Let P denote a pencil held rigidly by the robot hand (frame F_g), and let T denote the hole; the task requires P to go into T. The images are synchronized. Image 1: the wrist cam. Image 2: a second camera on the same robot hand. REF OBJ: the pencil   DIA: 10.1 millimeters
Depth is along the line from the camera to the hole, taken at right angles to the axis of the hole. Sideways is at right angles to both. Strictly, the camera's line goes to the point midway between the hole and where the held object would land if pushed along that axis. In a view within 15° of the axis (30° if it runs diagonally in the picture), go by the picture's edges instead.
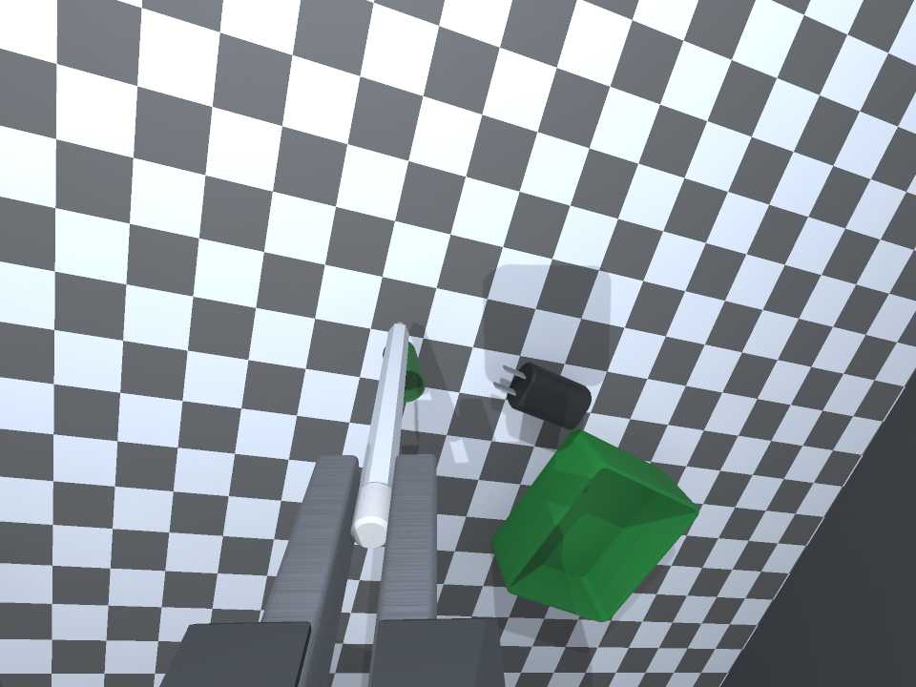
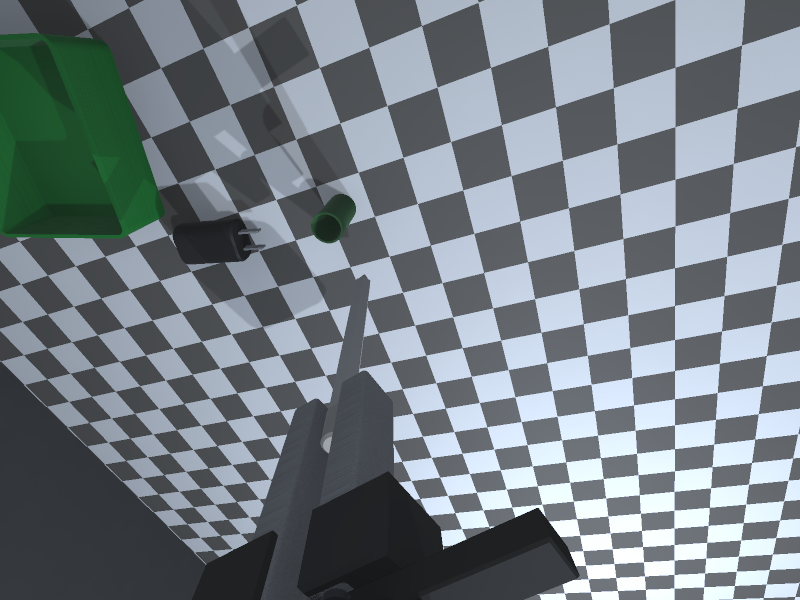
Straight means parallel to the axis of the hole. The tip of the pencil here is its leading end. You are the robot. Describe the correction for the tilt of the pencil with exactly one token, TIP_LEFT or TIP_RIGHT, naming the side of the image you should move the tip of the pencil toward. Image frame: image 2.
TIP_RIGHT

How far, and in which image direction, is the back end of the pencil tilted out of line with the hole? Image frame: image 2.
3.4° to the right

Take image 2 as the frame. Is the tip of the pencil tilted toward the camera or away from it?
away

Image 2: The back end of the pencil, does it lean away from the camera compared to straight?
No

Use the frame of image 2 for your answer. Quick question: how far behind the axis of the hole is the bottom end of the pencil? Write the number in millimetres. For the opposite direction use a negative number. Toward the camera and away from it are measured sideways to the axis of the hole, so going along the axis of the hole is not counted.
14.7

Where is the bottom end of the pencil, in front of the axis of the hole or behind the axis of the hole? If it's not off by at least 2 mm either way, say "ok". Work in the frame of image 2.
behind

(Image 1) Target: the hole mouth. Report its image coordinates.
(407, 385)

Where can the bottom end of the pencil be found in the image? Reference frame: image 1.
(400, 322)

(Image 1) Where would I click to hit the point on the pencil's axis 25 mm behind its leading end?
(397, 341)

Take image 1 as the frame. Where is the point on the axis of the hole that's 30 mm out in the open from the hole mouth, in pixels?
(413, 413)

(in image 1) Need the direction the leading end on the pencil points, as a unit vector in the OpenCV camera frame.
[-0.04, -0.39, 0.92]

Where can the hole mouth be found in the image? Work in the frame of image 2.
(326, 228)

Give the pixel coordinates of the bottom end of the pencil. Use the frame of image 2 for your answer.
(364, 275)

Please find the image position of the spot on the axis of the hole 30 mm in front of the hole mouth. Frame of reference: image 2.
(313, 246)

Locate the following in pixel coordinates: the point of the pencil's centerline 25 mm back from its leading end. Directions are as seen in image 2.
(361, 290)

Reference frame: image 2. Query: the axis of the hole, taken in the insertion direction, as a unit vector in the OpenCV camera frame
[0.10, -0.50, 0.86]

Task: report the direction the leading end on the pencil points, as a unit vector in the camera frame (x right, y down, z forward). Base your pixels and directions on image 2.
[-0.02, -0.43, 0.90]

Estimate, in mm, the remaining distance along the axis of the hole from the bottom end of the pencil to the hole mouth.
3.0 mm

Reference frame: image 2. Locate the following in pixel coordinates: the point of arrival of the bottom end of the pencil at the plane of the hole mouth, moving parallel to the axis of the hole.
(365, 272)

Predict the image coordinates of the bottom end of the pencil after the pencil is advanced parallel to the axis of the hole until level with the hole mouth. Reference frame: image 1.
(399, 320)
